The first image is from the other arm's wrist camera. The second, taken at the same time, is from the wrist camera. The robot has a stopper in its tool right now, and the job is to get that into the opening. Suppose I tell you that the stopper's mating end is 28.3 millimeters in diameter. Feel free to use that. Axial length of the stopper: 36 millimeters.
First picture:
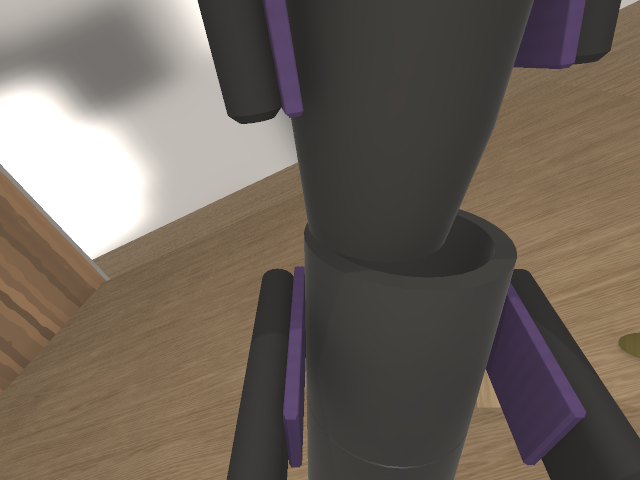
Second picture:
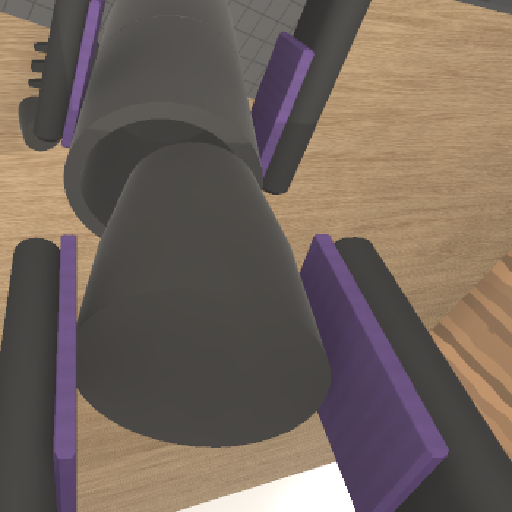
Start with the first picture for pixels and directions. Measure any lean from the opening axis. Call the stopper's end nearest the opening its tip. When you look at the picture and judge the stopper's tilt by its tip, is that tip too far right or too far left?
The tip is too far left.
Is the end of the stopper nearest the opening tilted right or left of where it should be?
left
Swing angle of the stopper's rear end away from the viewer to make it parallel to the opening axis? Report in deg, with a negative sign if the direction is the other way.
3.0
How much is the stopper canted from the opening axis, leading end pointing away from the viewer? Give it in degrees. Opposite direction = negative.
3.0
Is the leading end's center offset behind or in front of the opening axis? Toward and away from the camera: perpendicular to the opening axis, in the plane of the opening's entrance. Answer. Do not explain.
in front
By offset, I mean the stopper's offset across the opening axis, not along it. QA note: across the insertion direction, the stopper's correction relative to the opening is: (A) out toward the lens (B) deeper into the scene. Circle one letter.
B
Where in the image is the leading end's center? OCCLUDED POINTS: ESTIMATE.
(375, 224)
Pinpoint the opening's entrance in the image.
(405, 232)
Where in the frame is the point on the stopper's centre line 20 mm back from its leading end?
(390, 98)
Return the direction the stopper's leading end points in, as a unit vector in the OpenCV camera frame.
[-0.03, 0.87, 0.49]
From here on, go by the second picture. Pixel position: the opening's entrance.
(160, 188)
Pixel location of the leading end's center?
(190, 198)
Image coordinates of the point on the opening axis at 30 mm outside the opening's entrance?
(152, 330)
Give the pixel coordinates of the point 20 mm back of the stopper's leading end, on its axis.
(191, 281)
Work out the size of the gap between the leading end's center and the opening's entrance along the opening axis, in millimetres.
1.7
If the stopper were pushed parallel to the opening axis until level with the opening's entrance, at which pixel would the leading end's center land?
(189, 192)
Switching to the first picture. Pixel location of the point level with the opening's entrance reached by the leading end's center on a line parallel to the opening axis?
(375, 233)
